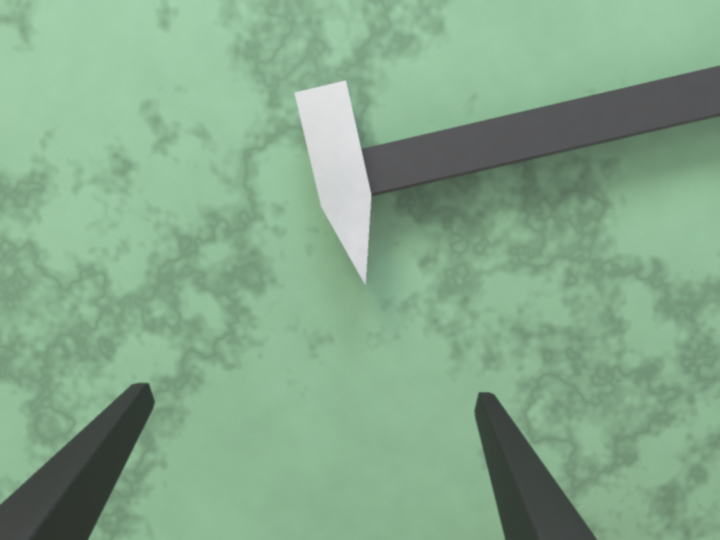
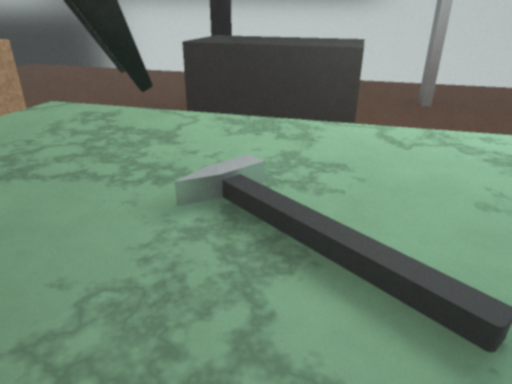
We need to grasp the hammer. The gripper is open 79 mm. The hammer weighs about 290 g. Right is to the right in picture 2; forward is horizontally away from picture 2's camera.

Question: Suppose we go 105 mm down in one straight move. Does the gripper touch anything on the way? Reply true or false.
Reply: true
